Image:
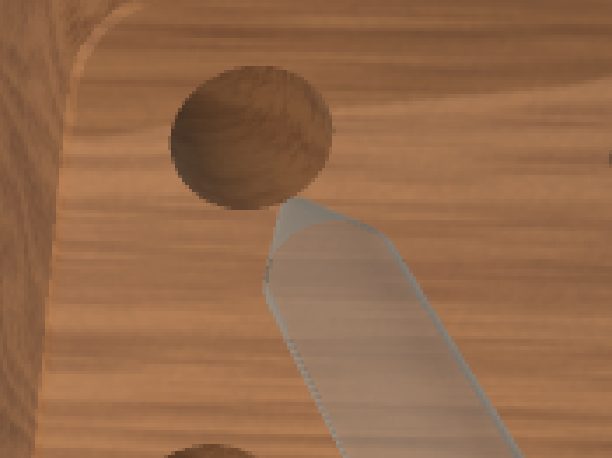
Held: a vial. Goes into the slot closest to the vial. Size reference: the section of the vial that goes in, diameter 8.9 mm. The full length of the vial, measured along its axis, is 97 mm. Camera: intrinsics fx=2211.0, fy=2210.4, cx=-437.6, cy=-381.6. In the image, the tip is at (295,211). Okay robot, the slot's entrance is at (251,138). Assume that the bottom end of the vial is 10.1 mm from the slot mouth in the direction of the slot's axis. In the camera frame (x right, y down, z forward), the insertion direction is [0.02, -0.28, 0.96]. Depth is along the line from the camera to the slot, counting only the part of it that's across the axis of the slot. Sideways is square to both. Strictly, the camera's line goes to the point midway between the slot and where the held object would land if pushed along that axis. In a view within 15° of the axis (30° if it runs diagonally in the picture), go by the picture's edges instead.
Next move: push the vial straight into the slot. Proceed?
Yes. It's lined up and straight, so push it straight in.
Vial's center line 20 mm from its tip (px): (398,398)
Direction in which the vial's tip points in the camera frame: [0.01, -0.29, 0.96]
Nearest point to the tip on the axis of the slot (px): (294,215)
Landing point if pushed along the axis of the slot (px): (253,135)
